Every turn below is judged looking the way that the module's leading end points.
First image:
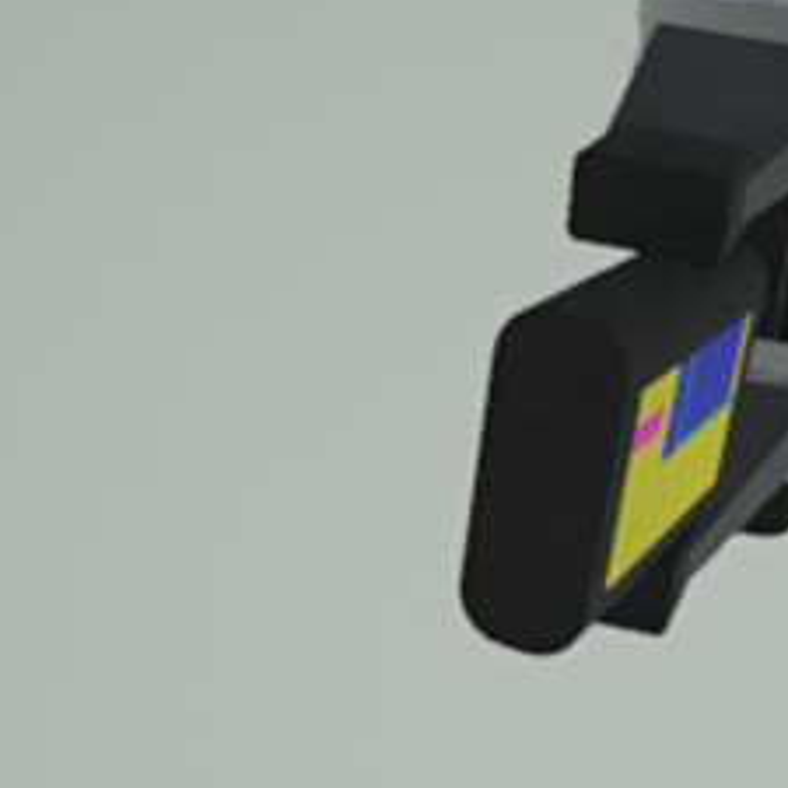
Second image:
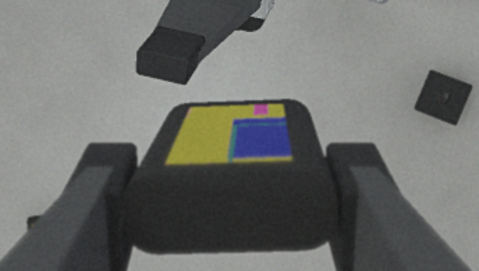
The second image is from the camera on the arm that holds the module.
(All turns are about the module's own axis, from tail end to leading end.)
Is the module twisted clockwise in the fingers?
No
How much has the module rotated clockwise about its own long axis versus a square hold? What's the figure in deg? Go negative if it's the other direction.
-3
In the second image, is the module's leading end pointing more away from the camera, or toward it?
Away
